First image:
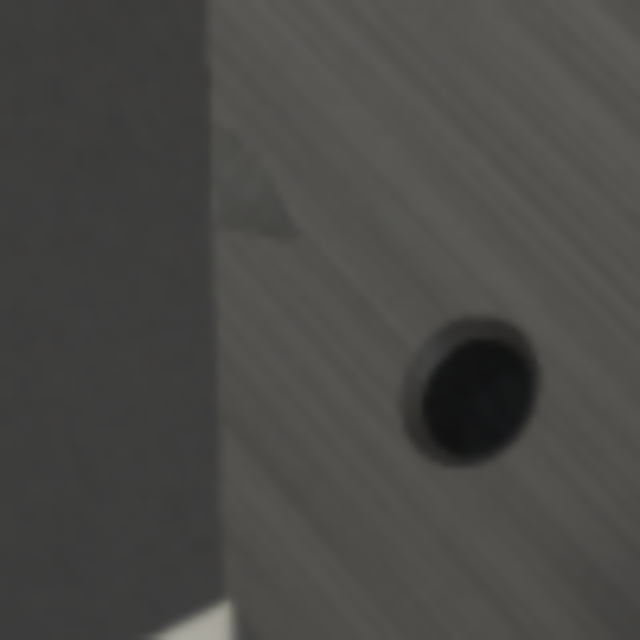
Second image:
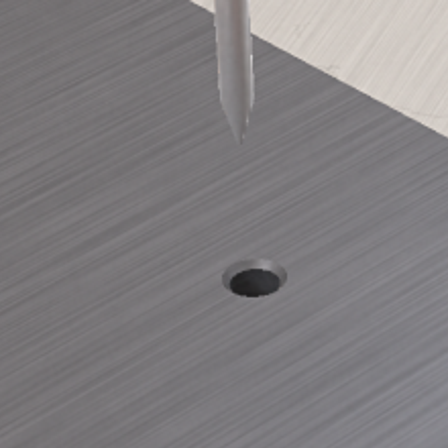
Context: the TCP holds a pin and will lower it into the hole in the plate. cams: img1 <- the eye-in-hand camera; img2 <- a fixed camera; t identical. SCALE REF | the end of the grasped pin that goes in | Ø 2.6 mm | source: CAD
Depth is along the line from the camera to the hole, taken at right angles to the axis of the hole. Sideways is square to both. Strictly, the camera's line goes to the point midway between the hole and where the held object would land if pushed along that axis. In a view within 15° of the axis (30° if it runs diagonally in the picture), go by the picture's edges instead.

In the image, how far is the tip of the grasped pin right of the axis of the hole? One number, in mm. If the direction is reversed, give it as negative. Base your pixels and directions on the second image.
-0.5
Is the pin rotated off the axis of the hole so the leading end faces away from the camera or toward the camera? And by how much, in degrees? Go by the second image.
0°
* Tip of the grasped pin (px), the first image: (291, 235)
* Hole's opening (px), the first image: (469, 391)
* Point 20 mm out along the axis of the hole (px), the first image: (184, 162)
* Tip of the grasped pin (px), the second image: (239, 143)
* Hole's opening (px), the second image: (254, 277)
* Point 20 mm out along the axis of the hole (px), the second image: (242, 60)
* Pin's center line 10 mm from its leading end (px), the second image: (232, 27)
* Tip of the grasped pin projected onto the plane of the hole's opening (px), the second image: (248, 278)
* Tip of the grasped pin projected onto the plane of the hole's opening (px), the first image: (466, 376)
